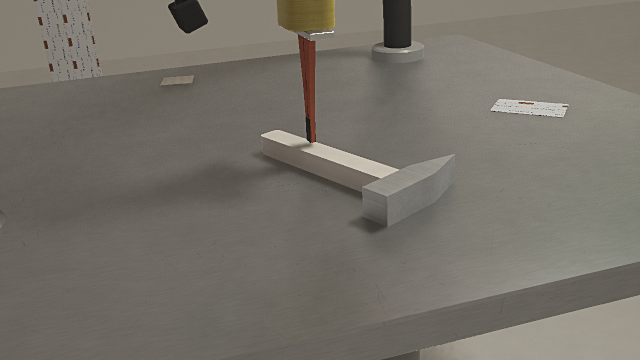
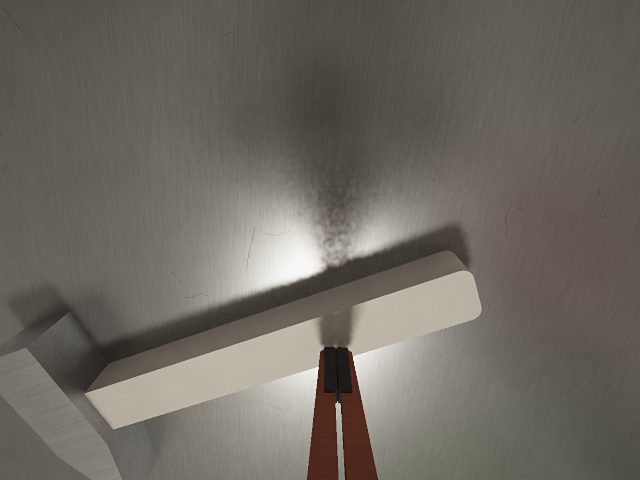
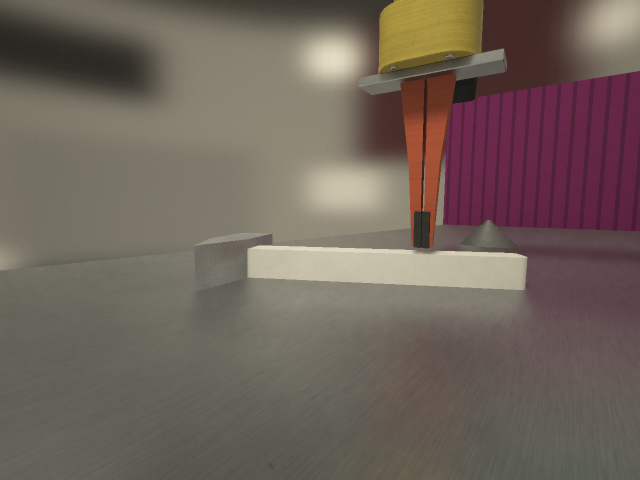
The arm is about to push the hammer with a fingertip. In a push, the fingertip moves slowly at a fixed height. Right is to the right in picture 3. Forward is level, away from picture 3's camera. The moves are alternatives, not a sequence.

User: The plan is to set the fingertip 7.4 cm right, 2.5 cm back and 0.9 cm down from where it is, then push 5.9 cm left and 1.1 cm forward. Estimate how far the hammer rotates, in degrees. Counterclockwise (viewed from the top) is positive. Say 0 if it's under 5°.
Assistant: 0

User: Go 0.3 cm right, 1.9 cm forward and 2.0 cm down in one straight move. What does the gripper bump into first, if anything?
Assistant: The hammer

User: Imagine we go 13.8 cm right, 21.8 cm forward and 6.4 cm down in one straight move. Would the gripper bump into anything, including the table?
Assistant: Yes.

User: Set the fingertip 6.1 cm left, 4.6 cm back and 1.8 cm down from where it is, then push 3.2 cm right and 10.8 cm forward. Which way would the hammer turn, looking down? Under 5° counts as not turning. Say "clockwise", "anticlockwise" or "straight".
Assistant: anticlockwise

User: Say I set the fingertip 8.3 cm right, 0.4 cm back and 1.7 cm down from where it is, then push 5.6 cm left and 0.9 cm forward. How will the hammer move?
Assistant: It slides along with almost no turn.

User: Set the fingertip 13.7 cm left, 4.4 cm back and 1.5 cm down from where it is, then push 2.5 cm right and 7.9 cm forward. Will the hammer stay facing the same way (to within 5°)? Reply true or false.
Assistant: false

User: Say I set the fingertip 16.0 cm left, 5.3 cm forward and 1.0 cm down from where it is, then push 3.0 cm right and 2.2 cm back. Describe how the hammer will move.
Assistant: It slides along with almost no turn.

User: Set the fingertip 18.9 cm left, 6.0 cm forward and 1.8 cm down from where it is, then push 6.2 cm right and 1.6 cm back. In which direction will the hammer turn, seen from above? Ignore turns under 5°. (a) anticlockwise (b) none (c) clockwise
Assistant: c

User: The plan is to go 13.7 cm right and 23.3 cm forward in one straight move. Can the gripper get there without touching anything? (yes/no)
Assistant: yes

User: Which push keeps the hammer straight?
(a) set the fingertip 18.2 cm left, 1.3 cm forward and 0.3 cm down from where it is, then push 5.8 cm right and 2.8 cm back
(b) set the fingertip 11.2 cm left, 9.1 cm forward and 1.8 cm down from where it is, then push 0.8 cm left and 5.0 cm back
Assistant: (b)
